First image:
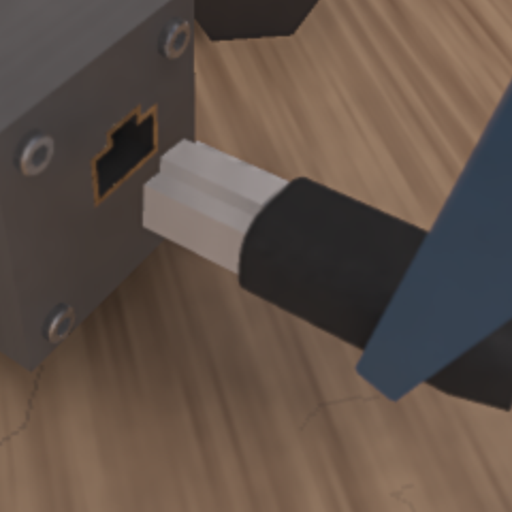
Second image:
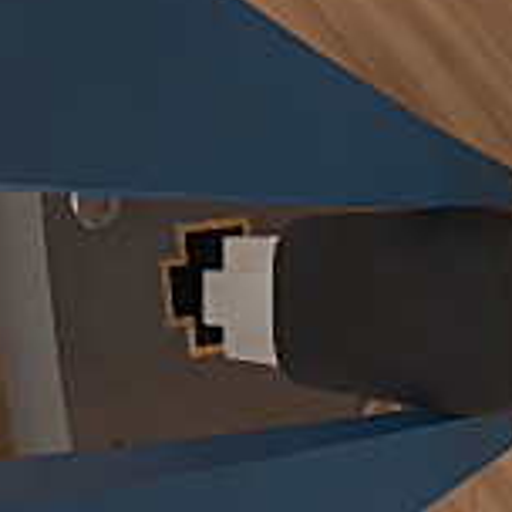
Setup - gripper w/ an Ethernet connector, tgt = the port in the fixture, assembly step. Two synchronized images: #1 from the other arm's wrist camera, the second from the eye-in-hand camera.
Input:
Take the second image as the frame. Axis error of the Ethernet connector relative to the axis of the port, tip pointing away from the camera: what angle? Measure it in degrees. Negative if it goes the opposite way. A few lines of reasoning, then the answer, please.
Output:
If it were straight, the Ethernet connector would be seen about 27° from end-on
It's seen about 26° from end-on
Its rear end leans 27 - 26 = 1° nearer to the camera, so its tip points further from the camera
So: 1
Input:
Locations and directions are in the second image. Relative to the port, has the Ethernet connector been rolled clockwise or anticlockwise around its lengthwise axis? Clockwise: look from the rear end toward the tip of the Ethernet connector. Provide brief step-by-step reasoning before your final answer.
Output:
Across its tip, its midline runs from (252, 238) to (253, 355)
Matched to the port, that would run from (246, 238) to (259, 355)
So it's rolled about 7° clockwise
So: Clockwise
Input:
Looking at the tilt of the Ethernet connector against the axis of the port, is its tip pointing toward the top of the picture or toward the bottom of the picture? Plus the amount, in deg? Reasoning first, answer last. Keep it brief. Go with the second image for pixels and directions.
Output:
Tip at (252, 297)
30 mm back along its center line: (416, 306)
If it were straight, that would be at (421, 314)
The difference has a component of 7.0 px toward the top of the picture
At about 12.44 px/mm, that's 7.0 / 12.44 = 0.6 mm
Its rear end leans asin(0.6 / 30) = 1° that way, so its tip points toward the bottom of the picture
So: 1° down
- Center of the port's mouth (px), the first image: (125, 155)
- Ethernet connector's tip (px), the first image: (169, 182)
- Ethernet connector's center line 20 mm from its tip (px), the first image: (306, 247)
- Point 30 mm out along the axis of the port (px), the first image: (324, 256)
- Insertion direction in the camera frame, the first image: [-0.79, -0.39, 0.47]
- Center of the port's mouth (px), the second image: (219, 286)
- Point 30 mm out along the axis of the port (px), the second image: (370, 300)
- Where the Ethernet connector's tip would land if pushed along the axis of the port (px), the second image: (219, 293)
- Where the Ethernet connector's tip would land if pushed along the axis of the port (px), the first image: (122, 157)
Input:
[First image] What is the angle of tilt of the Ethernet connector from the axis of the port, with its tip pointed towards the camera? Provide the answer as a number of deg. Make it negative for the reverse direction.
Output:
0
